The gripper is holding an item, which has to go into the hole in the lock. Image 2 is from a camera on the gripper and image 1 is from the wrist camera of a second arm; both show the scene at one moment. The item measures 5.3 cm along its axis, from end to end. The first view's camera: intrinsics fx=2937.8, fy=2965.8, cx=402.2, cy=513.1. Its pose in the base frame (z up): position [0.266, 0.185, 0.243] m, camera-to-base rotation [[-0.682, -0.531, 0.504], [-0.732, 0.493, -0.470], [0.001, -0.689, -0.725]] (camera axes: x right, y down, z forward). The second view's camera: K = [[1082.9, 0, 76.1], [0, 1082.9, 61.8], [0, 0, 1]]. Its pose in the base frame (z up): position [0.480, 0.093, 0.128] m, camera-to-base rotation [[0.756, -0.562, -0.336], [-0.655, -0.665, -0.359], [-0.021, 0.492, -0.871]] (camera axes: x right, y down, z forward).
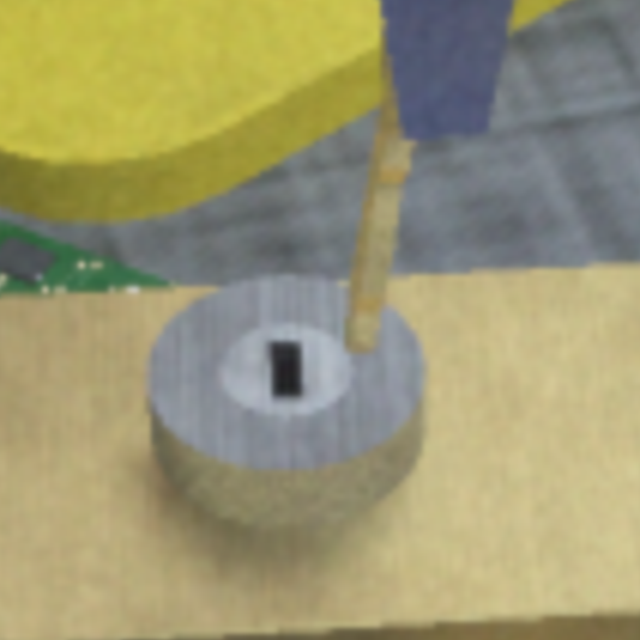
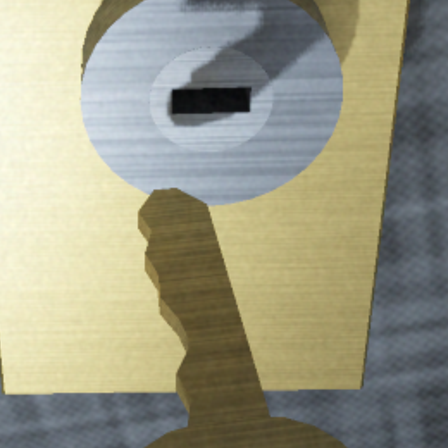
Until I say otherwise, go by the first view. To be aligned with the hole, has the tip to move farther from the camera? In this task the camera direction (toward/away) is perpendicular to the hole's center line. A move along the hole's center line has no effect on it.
yes
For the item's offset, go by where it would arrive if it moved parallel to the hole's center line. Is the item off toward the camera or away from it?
toward
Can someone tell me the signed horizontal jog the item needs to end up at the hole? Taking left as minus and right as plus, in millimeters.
-7.8 mm
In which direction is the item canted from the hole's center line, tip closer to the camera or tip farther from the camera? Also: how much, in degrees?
closer, 8°
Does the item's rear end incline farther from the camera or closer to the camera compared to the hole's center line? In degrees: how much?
farther, 8°
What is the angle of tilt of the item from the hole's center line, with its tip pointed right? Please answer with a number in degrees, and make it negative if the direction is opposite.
-9
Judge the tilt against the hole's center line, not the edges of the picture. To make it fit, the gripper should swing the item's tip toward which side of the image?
Right
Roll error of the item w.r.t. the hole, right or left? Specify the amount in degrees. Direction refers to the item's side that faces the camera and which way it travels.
0°
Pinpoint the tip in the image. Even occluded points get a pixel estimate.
[357, 346]
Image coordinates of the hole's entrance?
[286, 369]
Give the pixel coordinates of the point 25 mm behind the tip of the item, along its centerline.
[394, 144]
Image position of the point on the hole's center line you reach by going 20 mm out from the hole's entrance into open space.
[281, 231]
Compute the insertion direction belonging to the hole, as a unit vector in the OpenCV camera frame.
[0.00, 0.69, 0.72]
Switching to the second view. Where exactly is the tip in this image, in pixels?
[164, 197]
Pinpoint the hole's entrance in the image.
[211, 100]
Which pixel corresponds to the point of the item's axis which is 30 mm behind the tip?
[223, 428]
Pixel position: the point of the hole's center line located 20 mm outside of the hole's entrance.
[228, 203]
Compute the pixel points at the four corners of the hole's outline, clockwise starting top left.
[171, 88], [251, 86], [250, 112], [171, 114]
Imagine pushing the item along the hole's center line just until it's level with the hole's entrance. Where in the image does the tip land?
[161, 154]
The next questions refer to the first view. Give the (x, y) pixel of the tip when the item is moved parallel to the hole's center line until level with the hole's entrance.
[358, 403]
